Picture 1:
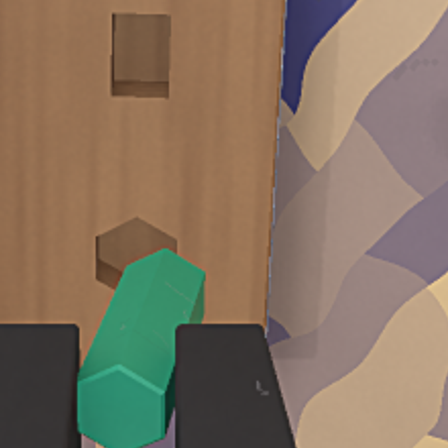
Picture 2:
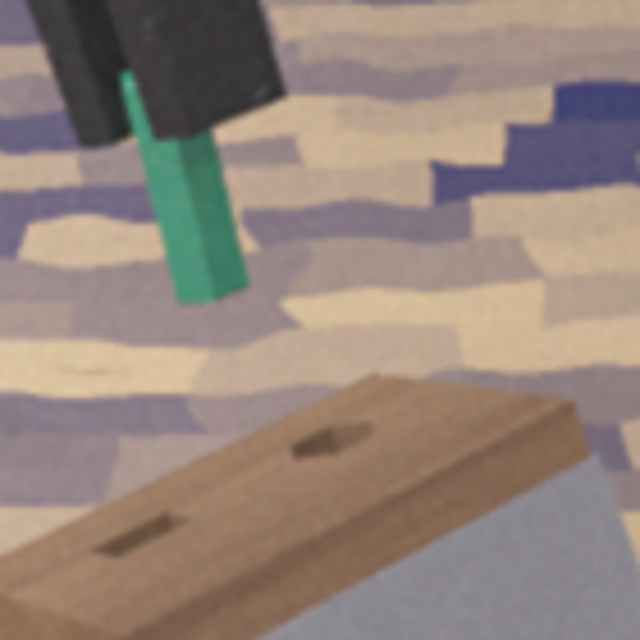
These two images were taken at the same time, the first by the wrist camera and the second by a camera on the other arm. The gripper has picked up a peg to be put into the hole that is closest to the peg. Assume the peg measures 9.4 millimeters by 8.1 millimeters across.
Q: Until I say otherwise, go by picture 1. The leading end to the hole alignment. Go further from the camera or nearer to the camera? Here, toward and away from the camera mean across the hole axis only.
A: Further
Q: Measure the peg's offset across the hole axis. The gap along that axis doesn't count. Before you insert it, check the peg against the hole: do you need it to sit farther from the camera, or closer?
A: Farther
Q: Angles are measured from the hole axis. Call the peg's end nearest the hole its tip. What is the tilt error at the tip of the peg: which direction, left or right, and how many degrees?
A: Right, 8.1°
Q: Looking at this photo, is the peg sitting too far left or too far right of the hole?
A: It's sitting too far right.
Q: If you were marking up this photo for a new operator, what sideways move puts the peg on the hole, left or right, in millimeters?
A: Left, 4 mm
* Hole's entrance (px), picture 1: (136, 259)
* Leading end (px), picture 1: (166, 288)
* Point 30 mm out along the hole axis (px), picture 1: (122, 389)
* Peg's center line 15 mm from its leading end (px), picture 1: (139, 358)
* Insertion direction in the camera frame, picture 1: [0.03, -0.37, 0.93]
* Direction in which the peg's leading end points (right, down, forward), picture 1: [0.17, -0.37, 0.91]
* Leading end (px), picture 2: (212, 289)
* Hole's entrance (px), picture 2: (332, 439)
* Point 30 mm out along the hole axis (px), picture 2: (251, 182)
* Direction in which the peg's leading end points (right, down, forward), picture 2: [0.20, 0.94, 0.29]
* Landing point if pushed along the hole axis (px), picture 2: (267, 459)
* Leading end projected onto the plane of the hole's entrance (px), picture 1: (170, 210)
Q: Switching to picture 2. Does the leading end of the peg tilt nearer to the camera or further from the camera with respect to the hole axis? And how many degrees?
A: 7.1° further
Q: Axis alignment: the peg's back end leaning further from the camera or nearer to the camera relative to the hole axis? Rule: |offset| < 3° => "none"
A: Nearer
